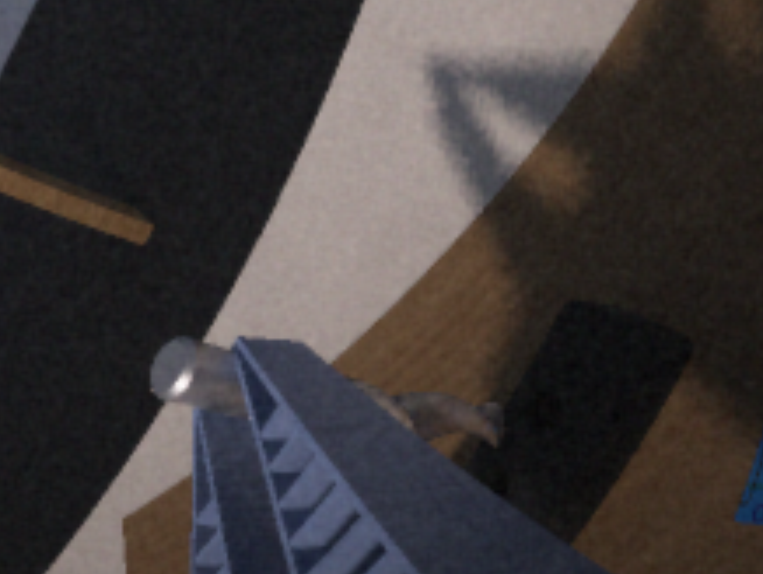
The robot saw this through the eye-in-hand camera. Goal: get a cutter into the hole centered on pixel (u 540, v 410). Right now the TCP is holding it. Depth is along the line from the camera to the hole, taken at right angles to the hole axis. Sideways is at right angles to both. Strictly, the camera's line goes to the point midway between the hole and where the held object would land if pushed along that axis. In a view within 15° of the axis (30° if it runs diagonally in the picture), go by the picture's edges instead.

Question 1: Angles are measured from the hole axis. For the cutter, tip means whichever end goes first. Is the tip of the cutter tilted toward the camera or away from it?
away

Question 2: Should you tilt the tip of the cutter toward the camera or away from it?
toward

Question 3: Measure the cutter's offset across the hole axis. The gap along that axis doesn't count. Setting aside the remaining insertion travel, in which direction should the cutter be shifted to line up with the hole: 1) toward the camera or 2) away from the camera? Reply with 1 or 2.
2

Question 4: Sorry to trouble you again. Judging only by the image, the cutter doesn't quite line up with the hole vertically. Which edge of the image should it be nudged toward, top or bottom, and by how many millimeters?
Top, 4.2 mm

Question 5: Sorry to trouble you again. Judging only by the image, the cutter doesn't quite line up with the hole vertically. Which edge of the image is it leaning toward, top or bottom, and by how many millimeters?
Bottom, 4.2 mm
